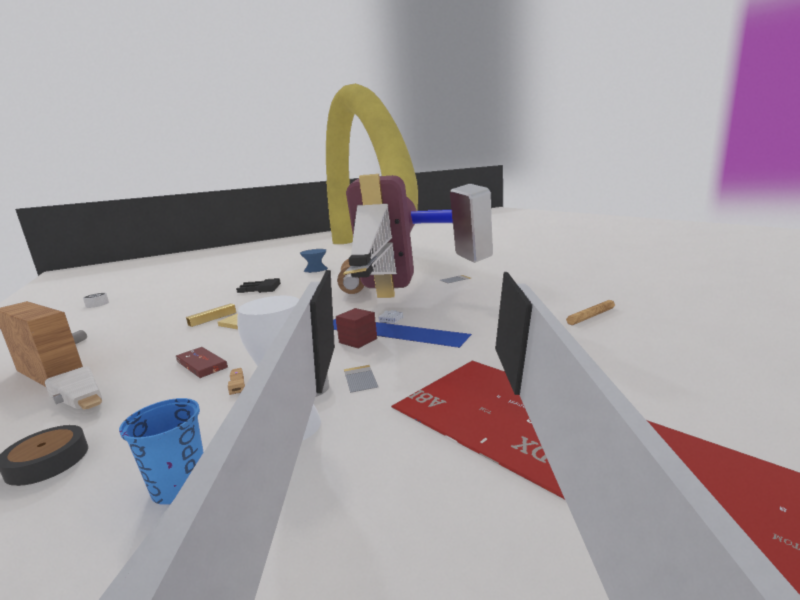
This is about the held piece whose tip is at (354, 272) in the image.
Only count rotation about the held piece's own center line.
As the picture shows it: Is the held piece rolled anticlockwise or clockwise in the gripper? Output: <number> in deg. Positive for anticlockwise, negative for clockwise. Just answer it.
9
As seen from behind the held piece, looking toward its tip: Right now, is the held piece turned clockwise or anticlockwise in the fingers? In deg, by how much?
9° clockwise
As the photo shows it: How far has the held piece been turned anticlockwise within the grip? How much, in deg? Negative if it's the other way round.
9
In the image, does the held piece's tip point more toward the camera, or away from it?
Toward
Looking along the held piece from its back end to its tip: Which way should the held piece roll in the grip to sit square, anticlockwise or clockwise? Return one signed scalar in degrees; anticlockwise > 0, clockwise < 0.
9
